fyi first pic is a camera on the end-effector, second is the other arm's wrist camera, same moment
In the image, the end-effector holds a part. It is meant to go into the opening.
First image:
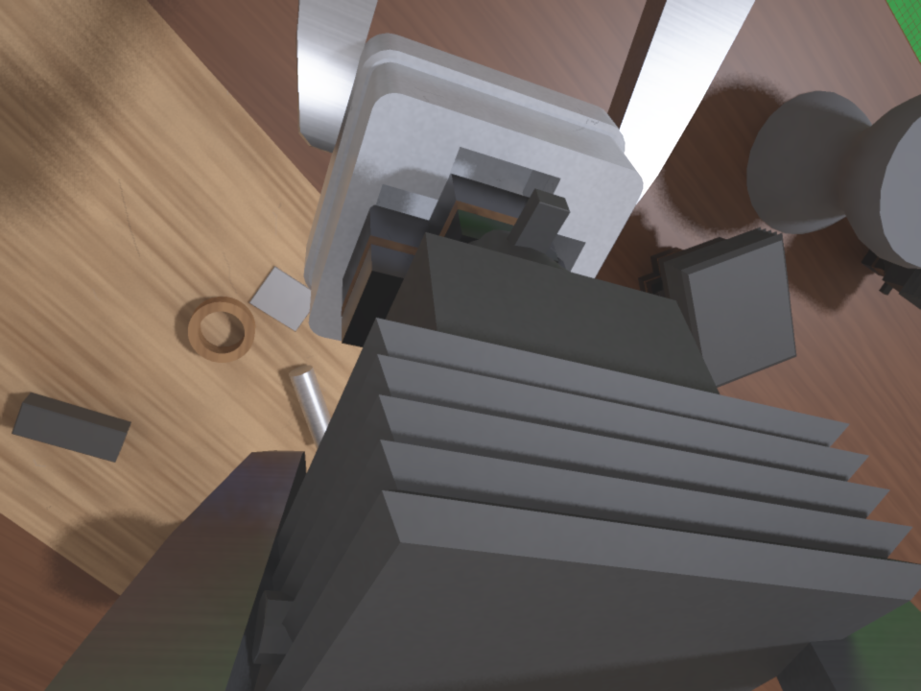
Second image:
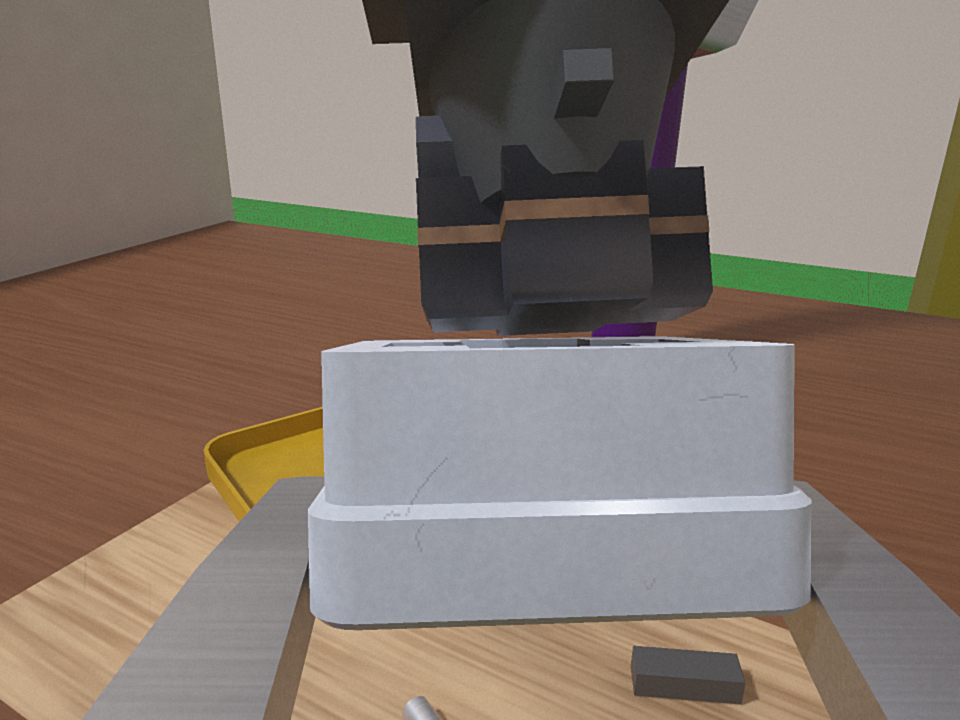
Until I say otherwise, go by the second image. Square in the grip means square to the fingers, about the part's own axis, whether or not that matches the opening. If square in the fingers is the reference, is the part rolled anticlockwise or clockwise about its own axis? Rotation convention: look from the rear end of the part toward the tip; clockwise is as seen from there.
clockwise

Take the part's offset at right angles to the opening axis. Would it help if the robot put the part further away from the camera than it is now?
No

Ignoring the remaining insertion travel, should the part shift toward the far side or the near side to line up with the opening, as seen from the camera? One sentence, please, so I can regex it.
It should shift toward the near side.

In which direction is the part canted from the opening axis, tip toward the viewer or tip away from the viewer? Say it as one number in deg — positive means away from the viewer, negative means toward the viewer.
-6.6

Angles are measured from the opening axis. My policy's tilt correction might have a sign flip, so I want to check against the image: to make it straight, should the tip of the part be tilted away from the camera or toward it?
The tip should be tilted away from the camera.

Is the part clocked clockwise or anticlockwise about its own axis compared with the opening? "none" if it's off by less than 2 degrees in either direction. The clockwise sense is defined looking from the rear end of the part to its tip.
none

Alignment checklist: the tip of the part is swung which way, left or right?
right

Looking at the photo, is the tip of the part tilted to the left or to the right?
To the right.
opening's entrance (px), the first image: (470, 258)
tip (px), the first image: (452, 263)
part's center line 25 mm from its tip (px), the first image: (471, 384)
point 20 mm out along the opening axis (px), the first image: (488, 334)
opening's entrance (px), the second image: (534, 342)
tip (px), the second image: (560, 320)
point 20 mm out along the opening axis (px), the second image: (532, 167)
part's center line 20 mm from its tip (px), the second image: (550, 152)
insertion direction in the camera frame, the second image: [0.01, 1.00, 0.05]
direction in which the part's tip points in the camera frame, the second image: [0.05, 1.00, -0.07]
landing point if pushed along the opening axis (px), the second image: (560, 341)
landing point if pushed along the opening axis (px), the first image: (451, 255)
